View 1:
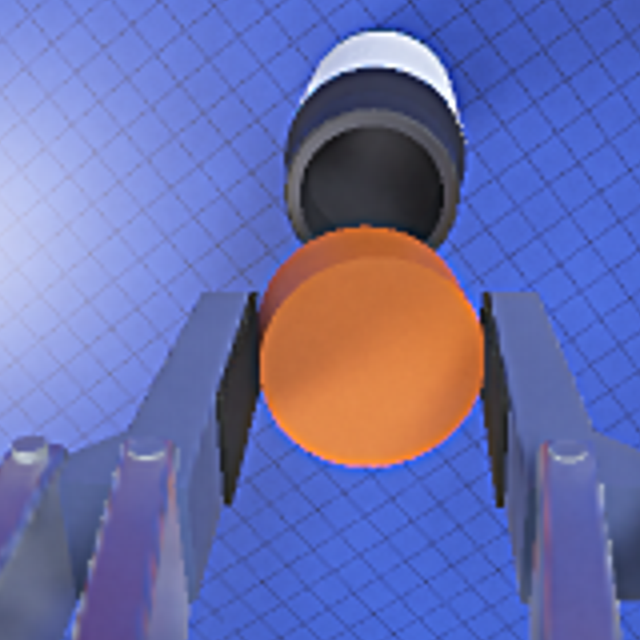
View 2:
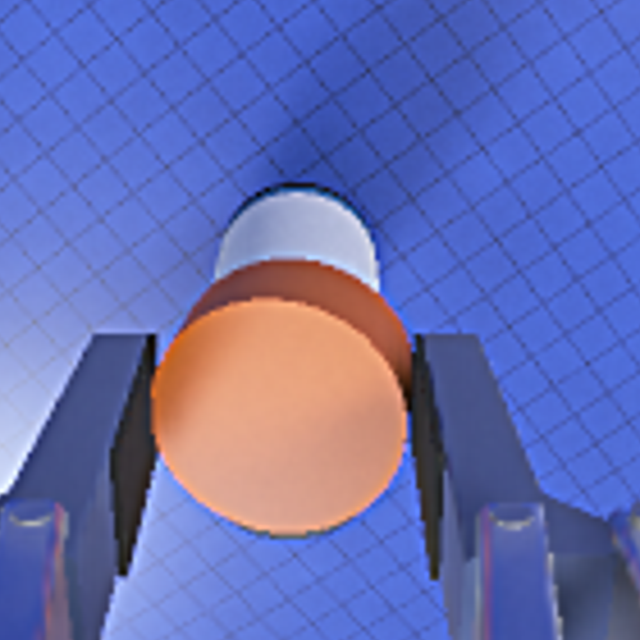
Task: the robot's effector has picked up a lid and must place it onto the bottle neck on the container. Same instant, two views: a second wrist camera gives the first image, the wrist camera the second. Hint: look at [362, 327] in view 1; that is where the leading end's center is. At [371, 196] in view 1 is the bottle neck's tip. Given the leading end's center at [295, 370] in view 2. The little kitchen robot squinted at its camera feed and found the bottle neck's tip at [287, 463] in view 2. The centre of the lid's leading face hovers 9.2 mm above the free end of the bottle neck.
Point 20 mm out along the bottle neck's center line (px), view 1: [368, 228]
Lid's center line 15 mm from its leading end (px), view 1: [372, 360]
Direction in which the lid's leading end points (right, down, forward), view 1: [-0.14, -0.32, 0.94]
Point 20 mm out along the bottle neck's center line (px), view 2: [284, 526]
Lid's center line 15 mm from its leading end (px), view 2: [279, 414]
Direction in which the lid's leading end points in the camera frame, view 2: [0.14, -0.38, 0.92]
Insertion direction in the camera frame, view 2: [0.00, -0.38, 0.92]
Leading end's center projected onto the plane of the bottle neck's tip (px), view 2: [296, 346]
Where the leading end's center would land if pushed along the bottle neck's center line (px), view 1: [363, 308]

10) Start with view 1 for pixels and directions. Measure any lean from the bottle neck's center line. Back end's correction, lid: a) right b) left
b

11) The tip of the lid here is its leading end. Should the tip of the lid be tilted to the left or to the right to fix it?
The tip should be tilted to the right.

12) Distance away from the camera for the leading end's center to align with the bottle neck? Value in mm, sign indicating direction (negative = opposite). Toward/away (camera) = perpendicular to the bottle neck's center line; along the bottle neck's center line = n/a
-21.3

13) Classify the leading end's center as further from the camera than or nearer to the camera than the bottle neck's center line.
Further

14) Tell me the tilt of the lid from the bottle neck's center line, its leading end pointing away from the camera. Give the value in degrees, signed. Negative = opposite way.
1

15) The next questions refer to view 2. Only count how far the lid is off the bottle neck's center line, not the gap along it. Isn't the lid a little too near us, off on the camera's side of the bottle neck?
Yes
